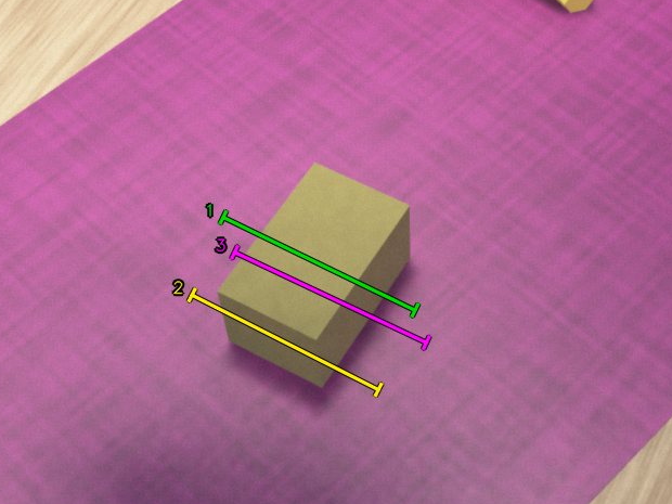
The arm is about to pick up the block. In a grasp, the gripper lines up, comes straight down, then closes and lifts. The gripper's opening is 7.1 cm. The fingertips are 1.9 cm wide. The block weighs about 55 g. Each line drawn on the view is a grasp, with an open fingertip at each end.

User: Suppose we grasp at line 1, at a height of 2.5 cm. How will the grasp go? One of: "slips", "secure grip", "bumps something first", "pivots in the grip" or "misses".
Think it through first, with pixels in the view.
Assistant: Open fingertips: (223, 217) and (415, 310)
Way in: clear.
The fingers overlap it by 0.4 cm from their tips.
Width at the pads: 3.5 cm
Once gripped, the pads press on it head-on.
Weight: about 55 g
Center of mass: (318, 273), 0.2 cm horizontally from the middle of where it's gripped
The pads can hold that.
Answer: secure grip
